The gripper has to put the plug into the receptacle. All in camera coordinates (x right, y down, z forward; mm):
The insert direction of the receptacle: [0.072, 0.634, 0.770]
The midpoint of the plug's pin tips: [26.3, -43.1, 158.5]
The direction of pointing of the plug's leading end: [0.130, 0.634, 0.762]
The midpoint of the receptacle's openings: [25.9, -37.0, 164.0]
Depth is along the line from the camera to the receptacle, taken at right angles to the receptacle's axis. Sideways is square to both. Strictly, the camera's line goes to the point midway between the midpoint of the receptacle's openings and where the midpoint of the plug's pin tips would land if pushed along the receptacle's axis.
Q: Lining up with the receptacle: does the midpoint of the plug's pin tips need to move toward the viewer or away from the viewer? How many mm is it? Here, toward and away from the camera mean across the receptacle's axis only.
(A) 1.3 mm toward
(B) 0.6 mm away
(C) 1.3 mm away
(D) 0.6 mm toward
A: A

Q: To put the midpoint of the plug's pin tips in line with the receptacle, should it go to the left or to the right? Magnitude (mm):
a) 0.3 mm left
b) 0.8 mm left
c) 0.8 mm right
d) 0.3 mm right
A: b

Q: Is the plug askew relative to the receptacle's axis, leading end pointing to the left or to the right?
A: Right
